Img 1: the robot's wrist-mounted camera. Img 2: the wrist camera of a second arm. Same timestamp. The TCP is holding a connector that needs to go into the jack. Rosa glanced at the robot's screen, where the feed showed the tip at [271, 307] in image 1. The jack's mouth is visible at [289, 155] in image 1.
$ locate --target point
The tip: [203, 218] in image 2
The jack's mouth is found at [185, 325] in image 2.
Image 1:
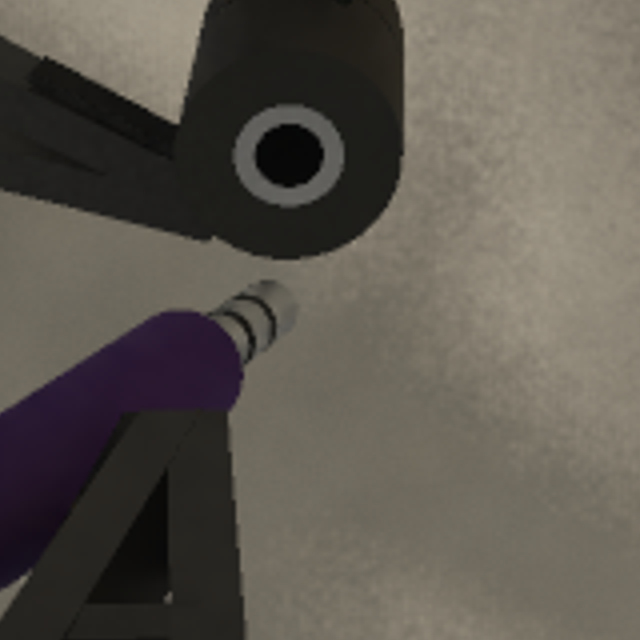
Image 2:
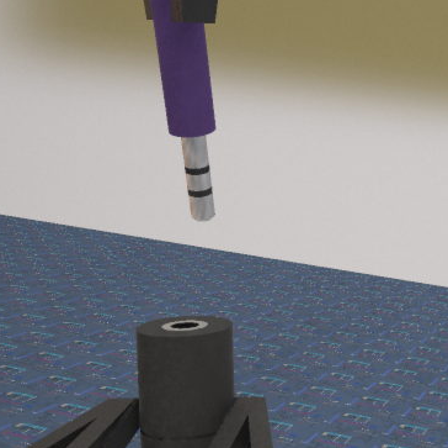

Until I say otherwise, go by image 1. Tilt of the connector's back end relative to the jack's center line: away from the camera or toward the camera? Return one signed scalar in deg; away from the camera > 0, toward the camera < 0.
-8

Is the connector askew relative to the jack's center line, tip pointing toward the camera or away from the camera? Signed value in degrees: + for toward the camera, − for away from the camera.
-8

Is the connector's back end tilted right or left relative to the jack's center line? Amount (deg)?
left, 17°

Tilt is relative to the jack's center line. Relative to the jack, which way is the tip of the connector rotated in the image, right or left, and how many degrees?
Right, 17 degrees

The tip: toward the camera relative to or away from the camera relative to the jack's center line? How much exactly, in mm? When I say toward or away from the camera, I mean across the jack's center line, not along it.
away, 3.3 mm

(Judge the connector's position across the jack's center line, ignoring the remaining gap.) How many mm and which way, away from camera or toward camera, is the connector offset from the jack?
3.3 mm away from the camera.
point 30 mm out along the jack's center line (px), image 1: [265, 355]
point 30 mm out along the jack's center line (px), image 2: [177, 126]
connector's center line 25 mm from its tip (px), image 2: [182, 53]
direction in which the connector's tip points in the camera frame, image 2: [-0.01, 0.90, 0.44]
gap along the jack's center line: 16.2 mm
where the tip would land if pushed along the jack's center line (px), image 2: [207, 323]
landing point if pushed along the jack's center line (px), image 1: [283, 204]

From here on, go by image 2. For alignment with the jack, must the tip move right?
no

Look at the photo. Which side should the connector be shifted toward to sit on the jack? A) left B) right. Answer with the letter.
A

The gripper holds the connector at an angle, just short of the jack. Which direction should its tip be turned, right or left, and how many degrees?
Left, 5 degrees

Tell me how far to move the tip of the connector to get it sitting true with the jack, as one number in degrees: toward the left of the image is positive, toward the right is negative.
5°
